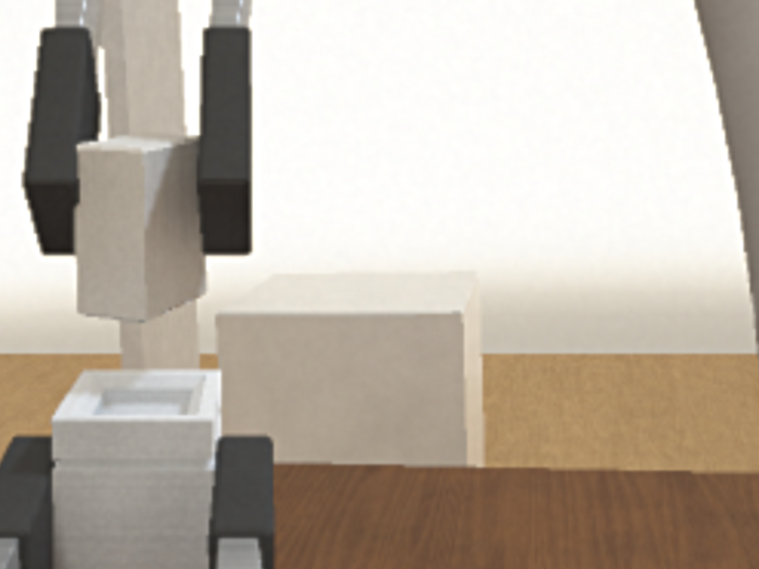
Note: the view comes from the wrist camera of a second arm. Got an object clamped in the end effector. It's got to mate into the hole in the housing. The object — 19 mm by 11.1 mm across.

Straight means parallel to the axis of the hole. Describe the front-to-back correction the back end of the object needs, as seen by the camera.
Leaning away from the camera

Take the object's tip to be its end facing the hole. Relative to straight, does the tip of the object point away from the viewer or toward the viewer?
away

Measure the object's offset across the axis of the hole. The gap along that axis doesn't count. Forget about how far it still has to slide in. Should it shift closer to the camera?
Yes
